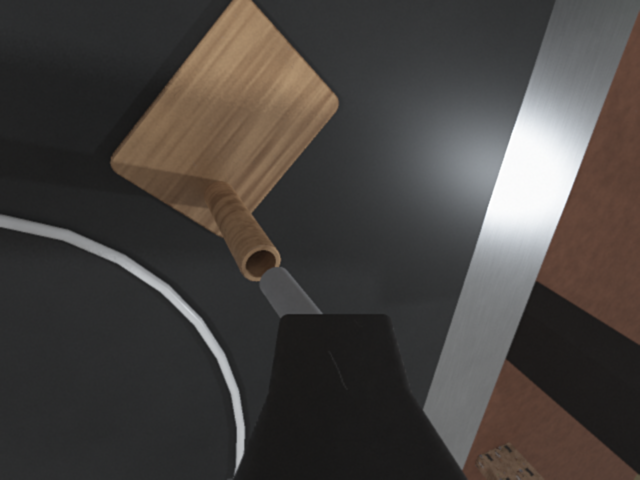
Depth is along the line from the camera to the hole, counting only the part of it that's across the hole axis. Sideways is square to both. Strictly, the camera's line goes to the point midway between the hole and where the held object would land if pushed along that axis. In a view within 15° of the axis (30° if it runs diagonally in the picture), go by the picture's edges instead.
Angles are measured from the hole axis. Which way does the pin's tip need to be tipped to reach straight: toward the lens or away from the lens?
Away from the lens, by 3°.
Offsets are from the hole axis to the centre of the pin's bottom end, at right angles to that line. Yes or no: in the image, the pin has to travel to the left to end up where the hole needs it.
Yes
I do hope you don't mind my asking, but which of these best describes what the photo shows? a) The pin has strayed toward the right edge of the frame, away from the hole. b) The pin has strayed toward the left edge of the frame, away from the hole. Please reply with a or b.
a
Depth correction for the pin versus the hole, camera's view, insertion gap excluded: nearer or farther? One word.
nearer
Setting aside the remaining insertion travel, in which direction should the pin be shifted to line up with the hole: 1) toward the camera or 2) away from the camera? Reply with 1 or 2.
1
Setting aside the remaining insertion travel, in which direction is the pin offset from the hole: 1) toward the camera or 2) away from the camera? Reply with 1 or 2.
2
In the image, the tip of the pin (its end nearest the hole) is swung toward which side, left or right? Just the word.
left
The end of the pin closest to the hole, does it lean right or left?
It leans left.
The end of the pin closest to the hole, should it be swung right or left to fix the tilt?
It should be swung right.
